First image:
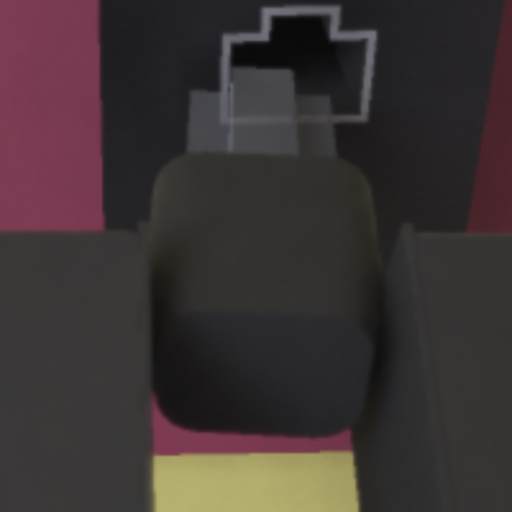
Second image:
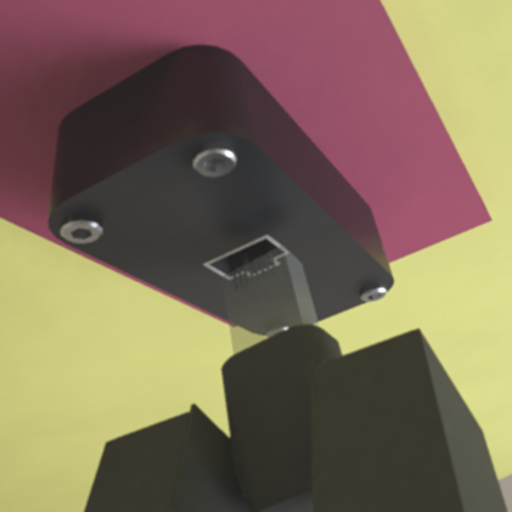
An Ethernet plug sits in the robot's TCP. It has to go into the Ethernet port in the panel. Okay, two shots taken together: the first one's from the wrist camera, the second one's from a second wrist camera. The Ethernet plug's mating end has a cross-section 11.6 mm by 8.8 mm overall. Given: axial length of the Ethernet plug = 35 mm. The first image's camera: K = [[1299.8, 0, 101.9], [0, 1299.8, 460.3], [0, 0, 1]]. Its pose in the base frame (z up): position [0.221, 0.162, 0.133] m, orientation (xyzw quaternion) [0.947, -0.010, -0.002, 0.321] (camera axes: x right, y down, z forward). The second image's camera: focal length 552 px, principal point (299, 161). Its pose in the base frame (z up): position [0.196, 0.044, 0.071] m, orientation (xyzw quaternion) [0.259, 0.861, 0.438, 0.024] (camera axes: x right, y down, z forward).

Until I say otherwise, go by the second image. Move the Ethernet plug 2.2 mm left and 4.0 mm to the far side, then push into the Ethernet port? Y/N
No. Swing the Ethernet plug's back end 2 degrees left and 6 degrees to the far side, pivoting on its leading end. Then make that move, and guide it straight in.
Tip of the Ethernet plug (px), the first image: (256, 128)
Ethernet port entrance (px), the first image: (296, 78)
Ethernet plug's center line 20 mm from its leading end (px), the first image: (259, 255)
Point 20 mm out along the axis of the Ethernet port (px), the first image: (328, 178)
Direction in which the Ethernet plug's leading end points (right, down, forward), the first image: [0.08, -0.66, 0.74]
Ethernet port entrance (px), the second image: (247, 258)
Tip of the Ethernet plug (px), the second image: (261, 268)
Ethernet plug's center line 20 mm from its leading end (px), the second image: (287, 386)
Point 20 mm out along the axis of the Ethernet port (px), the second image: (264, 372)
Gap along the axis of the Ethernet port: 4.6 mm
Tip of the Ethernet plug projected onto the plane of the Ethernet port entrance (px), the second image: (258, 244)
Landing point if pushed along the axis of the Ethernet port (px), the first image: (251, 107)
